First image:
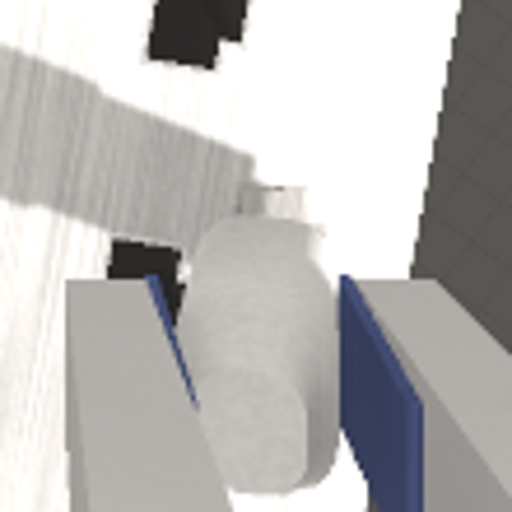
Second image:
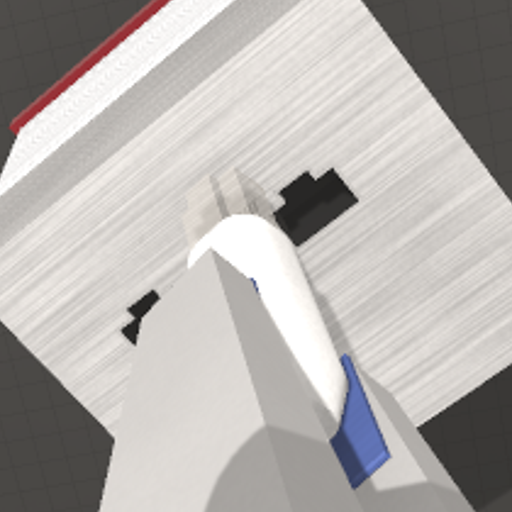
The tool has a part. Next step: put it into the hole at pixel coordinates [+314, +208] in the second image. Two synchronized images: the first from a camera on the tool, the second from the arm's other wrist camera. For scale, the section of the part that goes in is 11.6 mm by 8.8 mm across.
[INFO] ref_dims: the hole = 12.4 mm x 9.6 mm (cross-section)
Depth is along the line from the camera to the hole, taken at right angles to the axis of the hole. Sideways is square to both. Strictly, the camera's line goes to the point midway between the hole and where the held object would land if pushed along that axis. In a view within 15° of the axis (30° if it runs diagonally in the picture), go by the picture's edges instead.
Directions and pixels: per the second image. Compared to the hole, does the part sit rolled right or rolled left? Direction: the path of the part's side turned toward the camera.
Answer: Left
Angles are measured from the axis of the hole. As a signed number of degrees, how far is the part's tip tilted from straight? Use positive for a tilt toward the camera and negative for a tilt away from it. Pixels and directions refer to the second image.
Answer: +15.1°
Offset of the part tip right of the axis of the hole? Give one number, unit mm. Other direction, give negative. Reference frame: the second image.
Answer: -13
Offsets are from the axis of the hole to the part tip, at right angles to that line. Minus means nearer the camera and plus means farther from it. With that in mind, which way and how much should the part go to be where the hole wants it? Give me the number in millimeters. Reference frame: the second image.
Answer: +9 mm
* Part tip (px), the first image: (273, 244)
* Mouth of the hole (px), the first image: (137, 300)
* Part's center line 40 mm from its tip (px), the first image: (254, 387)
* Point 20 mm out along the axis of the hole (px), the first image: (162, 400)
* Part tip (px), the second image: (221, 201)
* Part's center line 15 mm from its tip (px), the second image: (239, 256)
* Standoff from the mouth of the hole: 4 mm
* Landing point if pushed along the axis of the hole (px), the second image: (219, 193)
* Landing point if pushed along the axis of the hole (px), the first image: (265, 226)
